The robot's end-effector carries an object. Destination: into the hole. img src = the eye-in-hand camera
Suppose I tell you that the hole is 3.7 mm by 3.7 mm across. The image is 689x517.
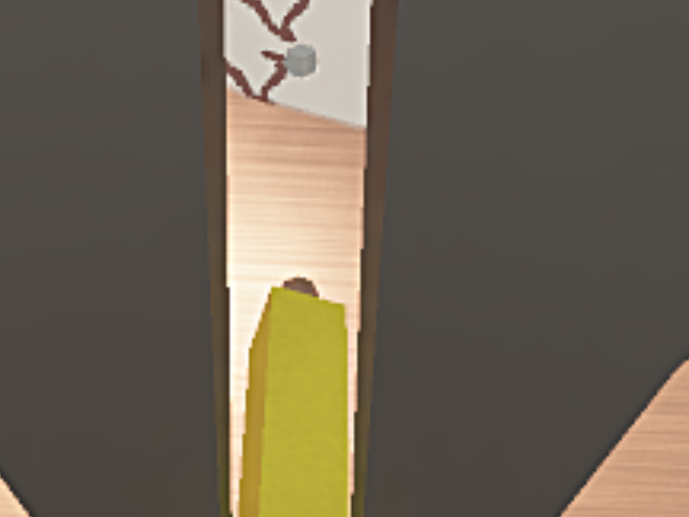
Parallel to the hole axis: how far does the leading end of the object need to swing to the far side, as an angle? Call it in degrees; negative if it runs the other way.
-0.1

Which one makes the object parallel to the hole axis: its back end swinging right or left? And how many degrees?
Right, 0.5 degrees

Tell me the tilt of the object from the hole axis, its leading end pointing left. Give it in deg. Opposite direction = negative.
-0.5
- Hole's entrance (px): (301, 61)
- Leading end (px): (298, 292)
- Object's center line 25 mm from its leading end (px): (292, 478)
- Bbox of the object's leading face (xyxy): [278, 275, 317, 308]
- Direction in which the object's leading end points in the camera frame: [0.04, -0.66, 0.75]
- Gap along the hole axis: 45.7 mm
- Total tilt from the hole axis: 0.5 degrees
